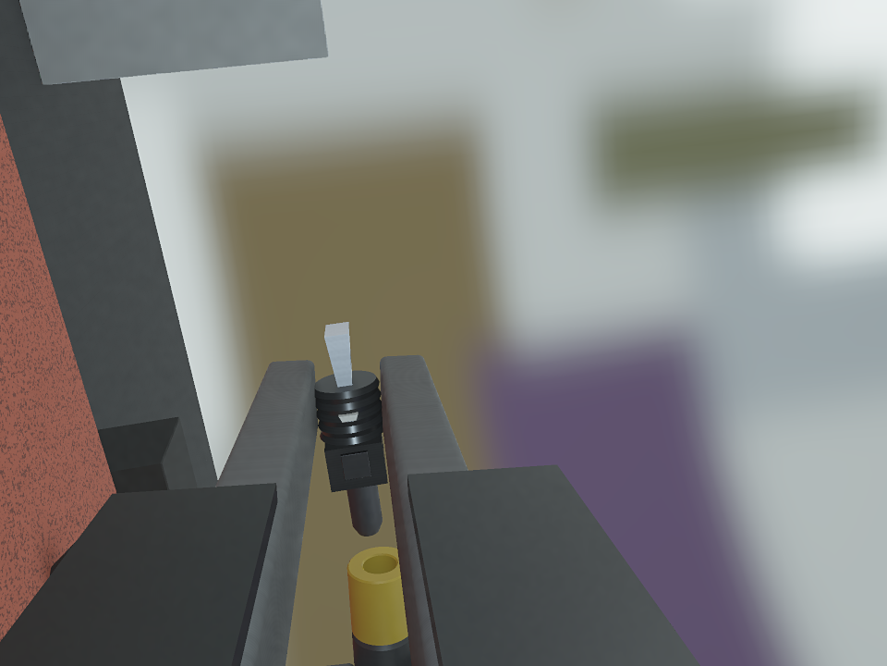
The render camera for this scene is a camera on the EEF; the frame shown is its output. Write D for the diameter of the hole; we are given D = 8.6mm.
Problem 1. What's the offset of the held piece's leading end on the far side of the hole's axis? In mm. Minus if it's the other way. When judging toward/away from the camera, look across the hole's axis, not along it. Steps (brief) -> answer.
Leading end at [368, 530], hole at [379, 563]
Gap along the axis ≈ 10.5 mm
Pushed straight in, it lands at [371, 568]
Its miss has a component of 3.9 px toward the camera
Scale that way ≈ 2.2 px/mm
Offset = 3.9 / 2.2 = 1.8 mm
Answer: -1.8
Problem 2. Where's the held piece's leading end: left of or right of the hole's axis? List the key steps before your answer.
Leading end at [368, 530], hole at [379, 563]
Gap along the axis ≈ 10.5 mm
Pushed straight in, it lands at [371, 568]
Its miss has a component of 8.8 px left
Scale that way ≈ 3.96 px/mm
Offset = 8.8 / 3.96 = 2.2 mm
Answer: Left
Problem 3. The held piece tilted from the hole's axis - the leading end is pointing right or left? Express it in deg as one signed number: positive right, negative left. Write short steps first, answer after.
Leading end at [368, 530]
50 mm back along its center line: [338, 338]
If it were straight, that would be at [356, 335]
The difference has a component of 17.9 px left
At about 4.38 px/mm, that's 17.9 / 4.38 = 4.1 mm
Its tail end leans asin(4.1 / 50) = 5° that way, so its leading end points right
Answer: 5
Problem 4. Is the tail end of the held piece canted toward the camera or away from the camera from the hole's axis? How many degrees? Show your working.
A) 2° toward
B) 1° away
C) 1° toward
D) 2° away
Leading end at [368, 530]
50 mm back along its center line: [338, 338]
If it were straight, that would be at [356, 335]
The difference has a component of 1.6 px toward the camera
At about 1.02 px/mm, that's 1.6 / 1.02 = 1.6 mm
Its tail end leans asin(1.6 / 50) = 2° that way, so its leading end points away from the camera
Answer: A
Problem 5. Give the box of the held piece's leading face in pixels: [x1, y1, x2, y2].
[358, 524, 379, 536]
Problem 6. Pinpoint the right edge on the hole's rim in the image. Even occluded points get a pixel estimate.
[396, 561]
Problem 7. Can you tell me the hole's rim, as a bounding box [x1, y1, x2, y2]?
[363, 554, 396, 573]
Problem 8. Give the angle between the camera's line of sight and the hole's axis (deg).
58
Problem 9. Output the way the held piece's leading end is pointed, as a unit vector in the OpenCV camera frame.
[0.11, 0.95, 0.28]
